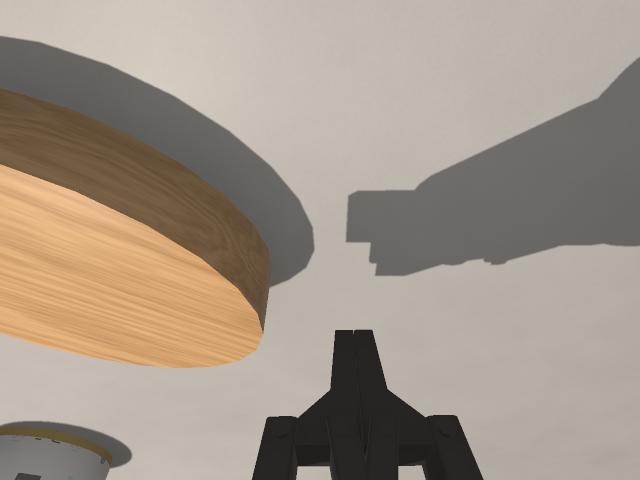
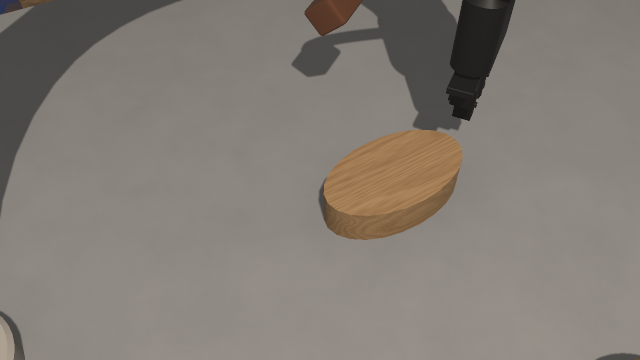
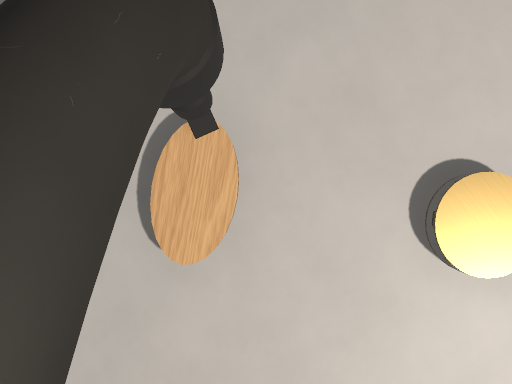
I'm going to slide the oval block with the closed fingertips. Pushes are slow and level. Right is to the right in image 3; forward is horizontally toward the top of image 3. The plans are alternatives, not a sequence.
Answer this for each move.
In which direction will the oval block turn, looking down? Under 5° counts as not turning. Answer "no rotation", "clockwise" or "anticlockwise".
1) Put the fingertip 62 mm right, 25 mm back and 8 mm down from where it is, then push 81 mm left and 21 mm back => anticlockwise
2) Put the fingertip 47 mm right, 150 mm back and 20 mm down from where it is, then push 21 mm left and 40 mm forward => no rotation
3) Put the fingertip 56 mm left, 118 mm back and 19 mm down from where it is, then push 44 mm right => anticlockwise
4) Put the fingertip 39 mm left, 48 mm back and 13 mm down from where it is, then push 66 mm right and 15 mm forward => clockwise
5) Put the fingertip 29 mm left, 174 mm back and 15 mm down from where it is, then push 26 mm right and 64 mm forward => no rotation
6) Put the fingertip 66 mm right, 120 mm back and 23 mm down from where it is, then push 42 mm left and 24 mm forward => no rotation
